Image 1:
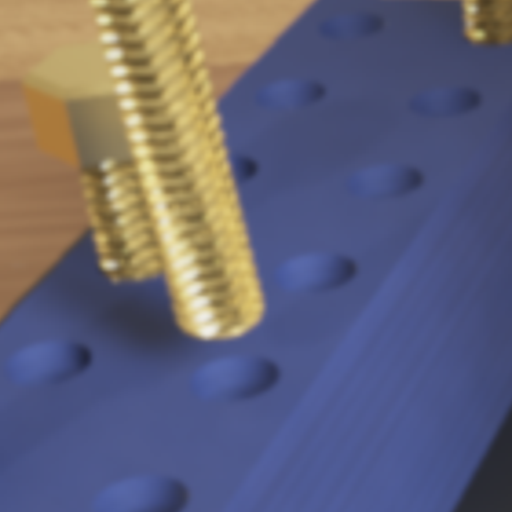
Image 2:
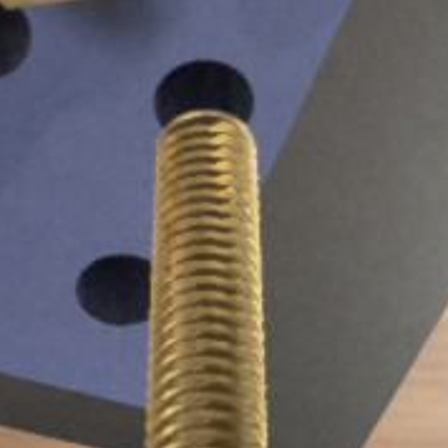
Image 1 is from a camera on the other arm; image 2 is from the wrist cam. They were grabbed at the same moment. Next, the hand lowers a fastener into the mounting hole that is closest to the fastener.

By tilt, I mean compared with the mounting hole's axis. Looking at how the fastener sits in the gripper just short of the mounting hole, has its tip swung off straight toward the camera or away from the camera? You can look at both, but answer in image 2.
Its tip has swung 7° toward the camera.

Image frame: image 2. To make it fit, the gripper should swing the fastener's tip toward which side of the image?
Left

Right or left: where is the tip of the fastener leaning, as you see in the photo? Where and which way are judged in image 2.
right

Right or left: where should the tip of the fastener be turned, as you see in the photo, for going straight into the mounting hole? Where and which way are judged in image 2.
left
